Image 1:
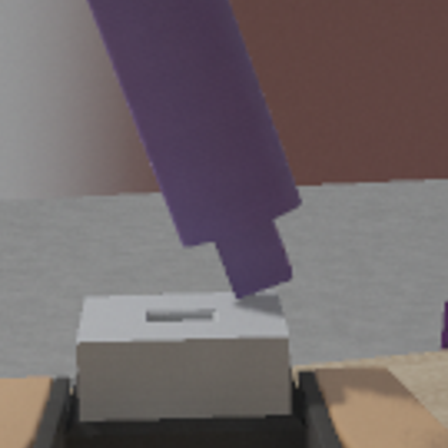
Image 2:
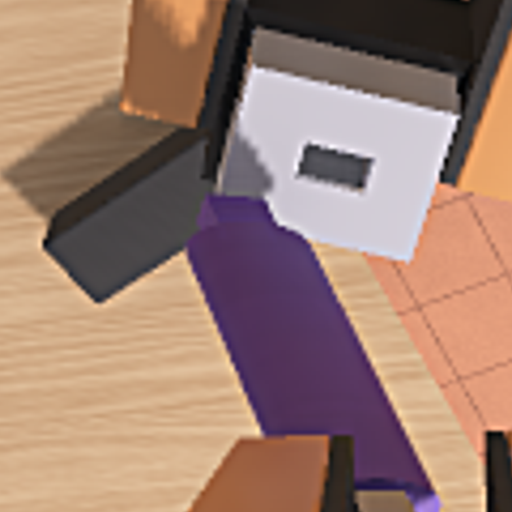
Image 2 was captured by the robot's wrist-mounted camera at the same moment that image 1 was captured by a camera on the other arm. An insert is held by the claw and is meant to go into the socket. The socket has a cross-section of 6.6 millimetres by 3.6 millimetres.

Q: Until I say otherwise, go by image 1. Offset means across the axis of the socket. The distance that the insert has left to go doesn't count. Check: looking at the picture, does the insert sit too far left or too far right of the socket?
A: Too far right
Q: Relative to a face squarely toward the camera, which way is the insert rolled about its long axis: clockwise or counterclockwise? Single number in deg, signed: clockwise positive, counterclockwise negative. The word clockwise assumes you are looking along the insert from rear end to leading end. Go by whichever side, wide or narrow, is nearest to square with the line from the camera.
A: 5
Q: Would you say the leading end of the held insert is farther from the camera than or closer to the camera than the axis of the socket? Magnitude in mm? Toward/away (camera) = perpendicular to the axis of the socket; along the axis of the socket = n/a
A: 6.8 mm farther
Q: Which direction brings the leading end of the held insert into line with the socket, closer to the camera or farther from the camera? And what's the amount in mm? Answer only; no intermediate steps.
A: 6.8 mm closer
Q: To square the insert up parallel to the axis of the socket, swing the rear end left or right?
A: Right
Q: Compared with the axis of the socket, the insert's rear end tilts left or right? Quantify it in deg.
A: 19° left
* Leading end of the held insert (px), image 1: (264, 285)
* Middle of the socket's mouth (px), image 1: (181, 315)
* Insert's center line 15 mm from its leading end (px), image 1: (215, 152)
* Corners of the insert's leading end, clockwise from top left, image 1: (236, 291), (293, 271), (294, 279), (236, 299)
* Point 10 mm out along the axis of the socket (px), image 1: (178, 218)
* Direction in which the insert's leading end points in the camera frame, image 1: [0.36, 0.89, 0.28]
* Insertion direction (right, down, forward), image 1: [0.03, 0.96, 0.29]
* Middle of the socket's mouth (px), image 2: (333, 167)
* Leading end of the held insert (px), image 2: (230, 209)
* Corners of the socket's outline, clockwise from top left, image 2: (305, 144), (370, 159), (361, 190), (296, 175)
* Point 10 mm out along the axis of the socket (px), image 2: (331, 222)
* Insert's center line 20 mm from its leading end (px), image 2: (288, 332)
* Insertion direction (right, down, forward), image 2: [0.00, -0.62, 0.79]
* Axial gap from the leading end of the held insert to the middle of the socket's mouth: 1.2 mm
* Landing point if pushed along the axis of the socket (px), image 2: (231, 203)
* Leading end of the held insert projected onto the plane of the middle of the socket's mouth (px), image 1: (265, 296)
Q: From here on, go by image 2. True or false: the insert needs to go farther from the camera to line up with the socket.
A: False
